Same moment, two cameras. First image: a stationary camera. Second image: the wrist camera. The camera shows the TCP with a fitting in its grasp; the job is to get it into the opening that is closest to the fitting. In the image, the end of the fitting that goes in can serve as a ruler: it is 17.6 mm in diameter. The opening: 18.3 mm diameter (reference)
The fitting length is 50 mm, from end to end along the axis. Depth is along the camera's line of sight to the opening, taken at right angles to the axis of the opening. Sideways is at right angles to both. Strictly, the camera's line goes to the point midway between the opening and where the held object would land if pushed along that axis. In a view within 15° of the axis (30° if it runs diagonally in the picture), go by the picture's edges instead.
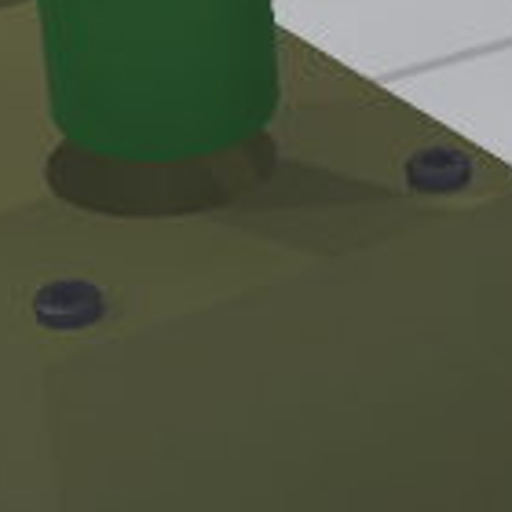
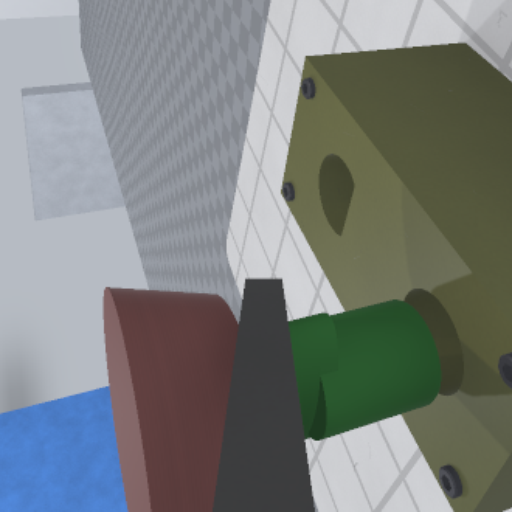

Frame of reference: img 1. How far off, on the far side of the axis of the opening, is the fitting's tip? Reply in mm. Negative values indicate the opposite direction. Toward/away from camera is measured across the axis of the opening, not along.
-0.6
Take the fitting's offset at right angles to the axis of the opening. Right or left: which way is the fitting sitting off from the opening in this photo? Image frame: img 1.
right
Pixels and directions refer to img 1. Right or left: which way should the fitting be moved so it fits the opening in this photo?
left
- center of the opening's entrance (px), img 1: (161, 162)
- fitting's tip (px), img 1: (165, 110)
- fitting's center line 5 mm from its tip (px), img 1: (160, 50)
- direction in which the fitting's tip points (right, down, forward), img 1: [0.06, 0.78, 0.62]
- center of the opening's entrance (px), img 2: (430, 340)
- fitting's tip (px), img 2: (411, 350)
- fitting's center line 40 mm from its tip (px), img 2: (189, 413)
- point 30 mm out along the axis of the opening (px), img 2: (274, 384)
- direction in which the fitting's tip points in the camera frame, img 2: [0.93, -0.10, 0.35]
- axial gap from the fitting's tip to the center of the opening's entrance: 4.6 mm
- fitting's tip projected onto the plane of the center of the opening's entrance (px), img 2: (433, 344)
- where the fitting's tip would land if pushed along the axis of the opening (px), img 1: (170, 164)
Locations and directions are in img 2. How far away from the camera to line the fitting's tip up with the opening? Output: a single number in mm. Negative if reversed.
0.7
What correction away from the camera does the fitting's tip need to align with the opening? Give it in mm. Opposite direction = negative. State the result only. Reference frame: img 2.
0.7
